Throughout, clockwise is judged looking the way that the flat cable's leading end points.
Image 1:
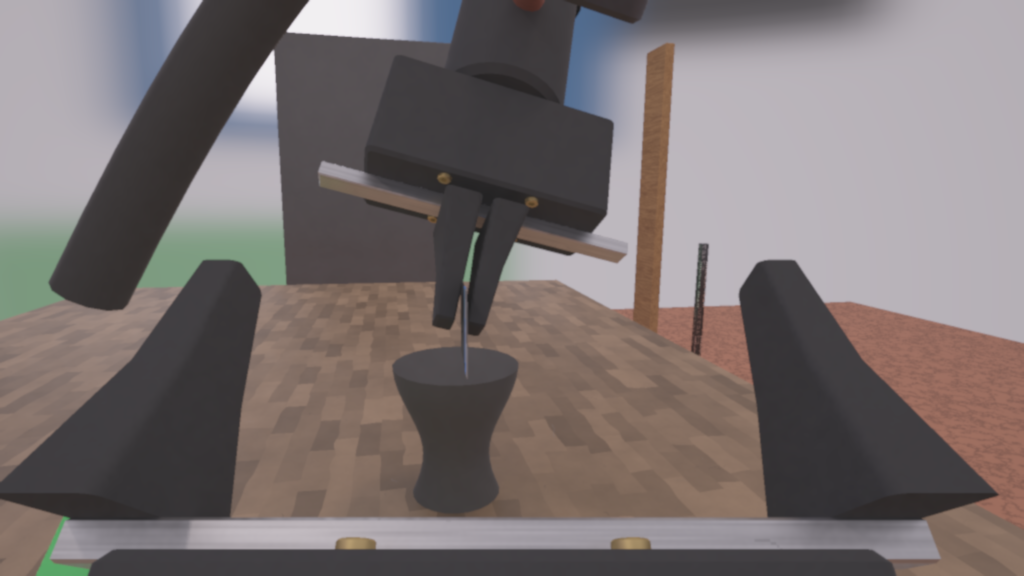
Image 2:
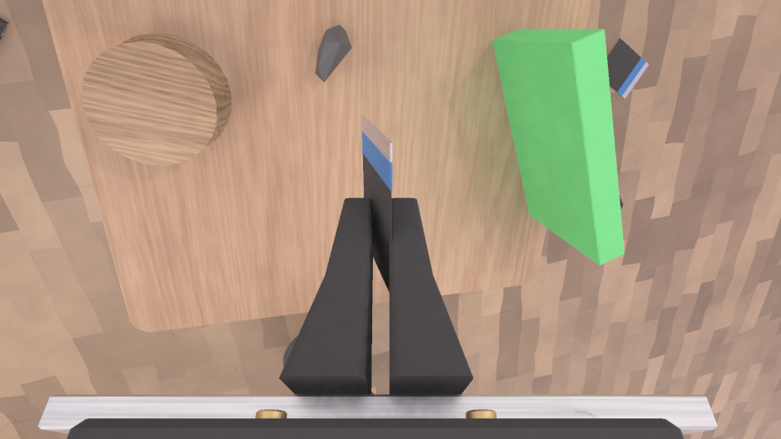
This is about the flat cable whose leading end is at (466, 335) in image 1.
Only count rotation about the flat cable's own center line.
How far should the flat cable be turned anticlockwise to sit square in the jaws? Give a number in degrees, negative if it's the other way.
14.8
